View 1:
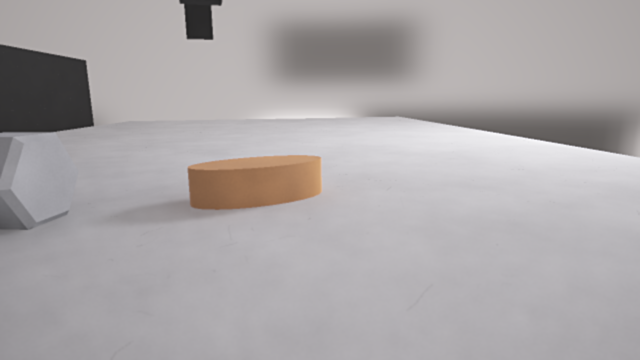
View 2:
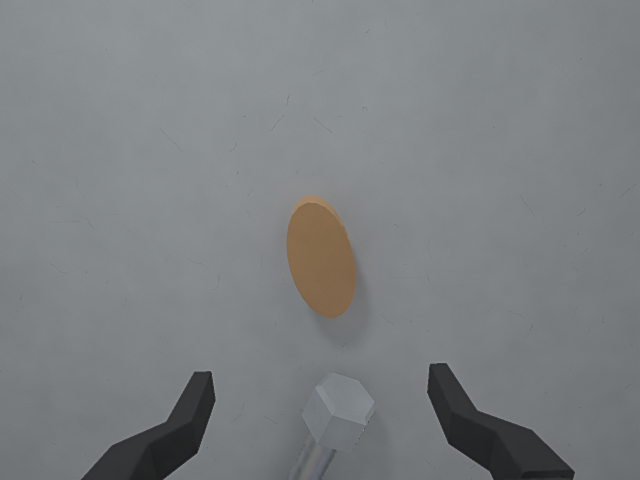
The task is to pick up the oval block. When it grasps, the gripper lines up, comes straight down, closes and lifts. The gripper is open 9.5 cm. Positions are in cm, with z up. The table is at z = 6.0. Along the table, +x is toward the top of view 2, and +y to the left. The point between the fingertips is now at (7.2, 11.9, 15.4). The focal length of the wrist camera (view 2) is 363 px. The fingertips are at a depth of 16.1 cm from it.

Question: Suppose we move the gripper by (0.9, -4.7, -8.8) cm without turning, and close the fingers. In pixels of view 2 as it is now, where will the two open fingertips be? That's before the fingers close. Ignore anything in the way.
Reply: (316, 281) and (459, 276)

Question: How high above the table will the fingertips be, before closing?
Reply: 0.6 cm

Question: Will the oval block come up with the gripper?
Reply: No
